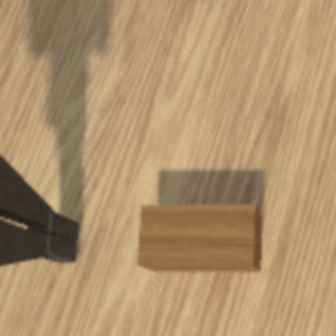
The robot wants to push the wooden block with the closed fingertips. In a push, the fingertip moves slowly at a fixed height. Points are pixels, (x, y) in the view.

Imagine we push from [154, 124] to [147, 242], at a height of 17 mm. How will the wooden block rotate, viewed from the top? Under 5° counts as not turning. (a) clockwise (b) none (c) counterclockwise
c
